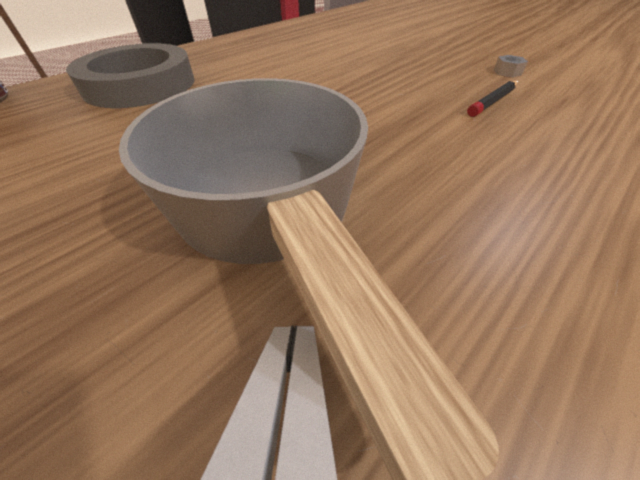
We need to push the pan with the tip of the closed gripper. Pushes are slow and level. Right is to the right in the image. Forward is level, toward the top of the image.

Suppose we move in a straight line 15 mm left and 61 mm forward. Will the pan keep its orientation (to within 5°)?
Yes
